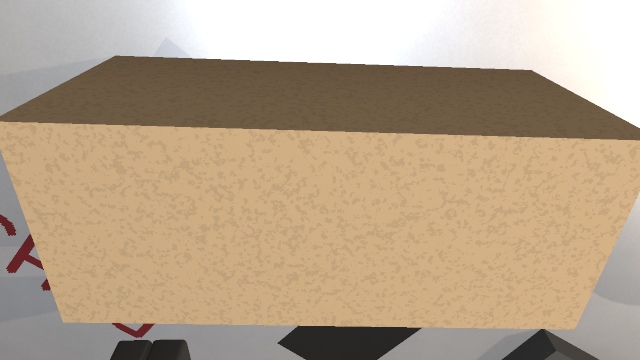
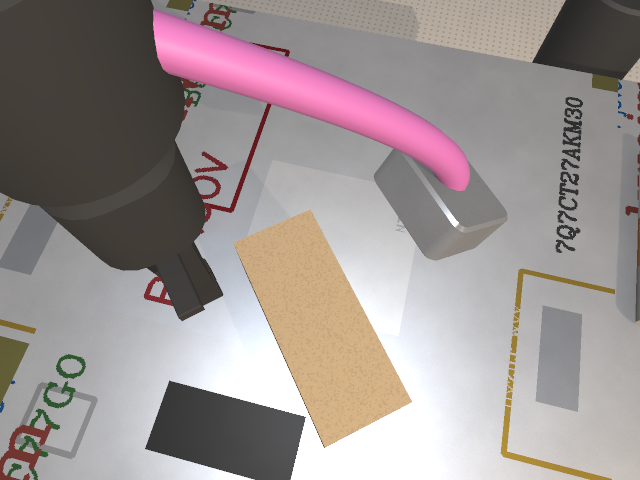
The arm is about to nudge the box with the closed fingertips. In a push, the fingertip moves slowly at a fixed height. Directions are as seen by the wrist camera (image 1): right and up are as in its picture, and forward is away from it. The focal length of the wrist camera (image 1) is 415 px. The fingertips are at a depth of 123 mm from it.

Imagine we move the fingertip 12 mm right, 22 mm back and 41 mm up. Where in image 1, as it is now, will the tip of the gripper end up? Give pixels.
[171, 229]

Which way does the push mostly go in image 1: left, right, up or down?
up

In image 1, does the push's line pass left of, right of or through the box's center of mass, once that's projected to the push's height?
Left of it

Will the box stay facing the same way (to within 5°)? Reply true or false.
false

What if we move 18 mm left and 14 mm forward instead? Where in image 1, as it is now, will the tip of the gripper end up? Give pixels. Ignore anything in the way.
[121, 340]

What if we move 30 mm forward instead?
[189, 324]
